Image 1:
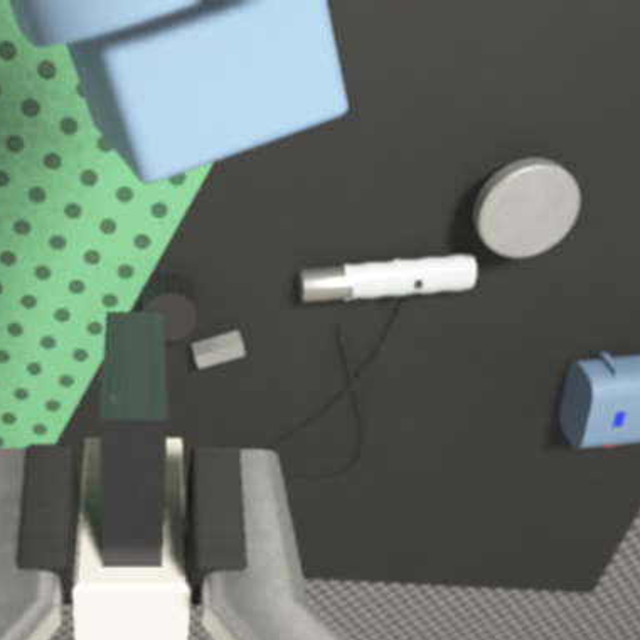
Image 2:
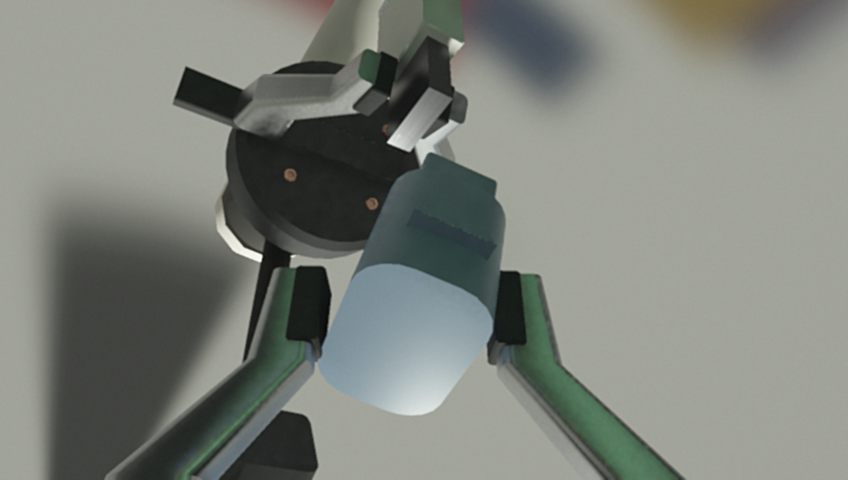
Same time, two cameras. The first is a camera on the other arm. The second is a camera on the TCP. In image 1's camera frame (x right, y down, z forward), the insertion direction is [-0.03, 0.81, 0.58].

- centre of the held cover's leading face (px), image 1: [201, 120]
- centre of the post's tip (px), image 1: [134, 360]
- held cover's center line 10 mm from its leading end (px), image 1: [172, 15]
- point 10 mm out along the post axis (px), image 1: [135, 286]
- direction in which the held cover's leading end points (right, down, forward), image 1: [0.29, 0.84, 0.46]
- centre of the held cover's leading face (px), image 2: [437, 217]
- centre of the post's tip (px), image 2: [418, 121]
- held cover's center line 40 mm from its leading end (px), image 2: [402, 334]
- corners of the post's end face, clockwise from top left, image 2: [429, 87], [452, 98], [409, 151], [387, 142]
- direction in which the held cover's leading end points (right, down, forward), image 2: [0.18, -0.61, 0.77]
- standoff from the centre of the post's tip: 29.9 mm
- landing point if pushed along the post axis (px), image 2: [434, 134]
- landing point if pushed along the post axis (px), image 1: [188, 371]

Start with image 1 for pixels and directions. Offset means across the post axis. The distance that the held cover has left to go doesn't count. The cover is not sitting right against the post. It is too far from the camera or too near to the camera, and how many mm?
Too near to the camera, by 1.9 mm.

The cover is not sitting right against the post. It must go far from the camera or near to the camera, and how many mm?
Far from the camera, by 1.9 mm.

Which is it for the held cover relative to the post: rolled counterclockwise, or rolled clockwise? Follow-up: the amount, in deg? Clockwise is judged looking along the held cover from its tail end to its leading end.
counterclockwise, 11.3°

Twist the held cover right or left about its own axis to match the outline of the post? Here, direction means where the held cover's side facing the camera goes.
left

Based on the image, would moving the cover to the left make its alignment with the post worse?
No

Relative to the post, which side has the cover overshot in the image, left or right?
Right

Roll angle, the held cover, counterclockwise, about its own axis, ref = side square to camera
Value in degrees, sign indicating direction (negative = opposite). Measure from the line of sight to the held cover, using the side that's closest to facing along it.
10.3

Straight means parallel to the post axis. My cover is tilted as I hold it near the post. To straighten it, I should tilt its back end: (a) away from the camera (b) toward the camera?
b

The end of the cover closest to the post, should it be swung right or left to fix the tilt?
It should be swung left.

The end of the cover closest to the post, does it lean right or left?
It leans right.

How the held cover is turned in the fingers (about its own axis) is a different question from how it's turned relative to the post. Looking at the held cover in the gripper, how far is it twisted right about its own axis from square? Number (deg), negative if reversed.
-19.0

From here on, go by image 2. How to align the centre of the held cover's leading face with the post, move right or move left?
left

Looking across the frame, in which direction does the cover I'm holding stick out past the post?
To the right.

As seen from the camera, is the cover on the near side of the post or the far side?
far

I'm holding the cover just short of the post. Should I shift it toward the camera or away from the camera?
I should shift it toward the camera.

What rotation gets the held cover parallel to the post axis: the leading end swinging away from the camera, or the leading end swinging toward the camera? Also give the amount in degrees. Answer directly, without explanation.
toward, 16.4°

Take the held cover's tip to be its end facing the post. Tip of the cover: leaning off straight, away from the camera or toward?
Away
